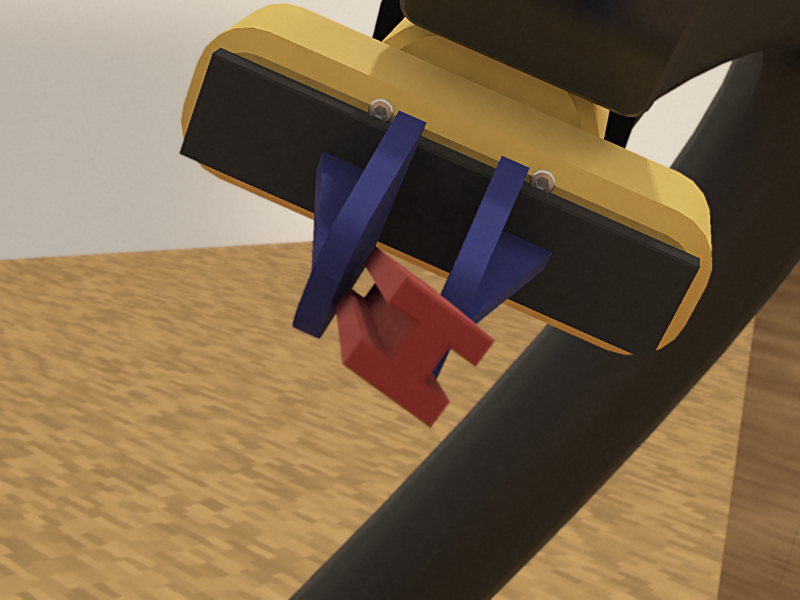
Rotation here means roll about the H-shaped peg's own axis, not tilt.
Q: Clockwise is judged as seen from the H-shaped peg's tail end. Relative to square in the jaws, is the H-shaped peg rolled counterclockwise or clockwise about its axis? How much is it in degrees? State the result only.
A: 13° counterclockwise
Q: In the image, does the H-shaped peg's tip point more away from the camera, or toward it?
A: toward
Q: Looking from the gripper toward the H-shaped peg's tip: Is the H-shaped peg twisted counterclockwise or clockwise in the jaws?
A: counterclockwise
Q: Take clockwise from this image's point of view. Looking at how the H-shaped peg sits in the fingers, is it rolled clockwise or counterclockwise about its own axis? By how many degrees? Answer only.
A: 13° clockwise
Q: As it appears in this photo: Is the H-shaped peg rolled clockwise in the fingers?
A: yes
